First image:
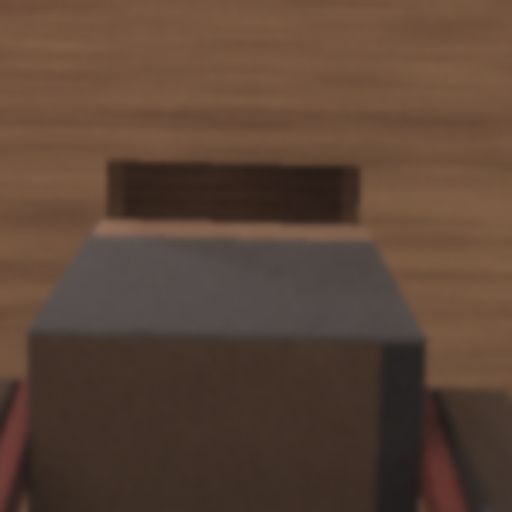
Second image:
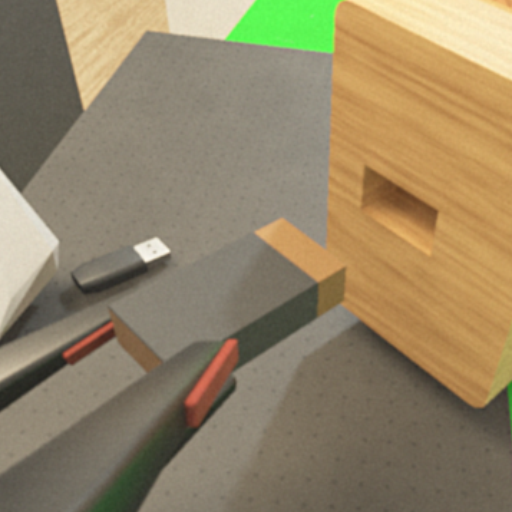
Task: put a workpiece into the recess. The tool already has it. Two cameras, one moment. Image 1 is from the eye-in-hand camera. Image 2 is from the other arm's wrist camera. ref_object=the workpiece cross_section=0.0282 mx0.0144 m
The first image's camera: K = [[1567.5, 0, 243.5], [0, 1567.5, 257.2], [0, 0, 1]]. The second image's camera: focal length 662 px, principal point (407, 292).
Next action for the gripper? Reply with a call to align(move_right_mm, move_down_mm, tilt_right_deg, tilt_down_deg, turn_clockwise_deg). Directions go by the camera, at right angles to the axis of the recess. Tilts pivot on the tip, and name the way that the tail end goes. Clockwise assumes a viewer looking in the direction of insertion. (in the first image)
align(0.1, -0.3, 0, 0, 0)
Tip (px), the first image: (230, 289)
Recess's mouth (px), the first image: (232, 236)
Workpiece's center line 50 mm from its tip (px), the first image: (225, 409)
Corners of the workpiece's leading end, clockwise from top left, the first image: (99, 219), (365, 225), (360, 358), (97, 352)
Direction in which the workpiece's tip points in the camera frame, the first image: [0.00, -0.16, 0.99]
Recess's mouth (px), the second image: (397, 210)
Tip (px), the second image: (313, 258)
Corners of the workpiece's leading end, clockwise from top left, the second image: (282, 217), (347, 264), (344, 300), (283, 252)
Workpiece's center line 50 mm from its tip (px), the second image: (167, 342)
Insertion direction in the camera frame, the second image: [0.67, -0.46, 0.58]
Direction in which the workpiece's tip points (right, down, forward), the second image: [0.67, -0.46, 0.58]
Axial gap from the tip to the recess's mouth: 37.0 mm
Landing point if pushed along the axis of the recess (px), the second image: (396, 210)
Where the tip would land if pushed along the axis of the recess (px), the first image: (231, 238)
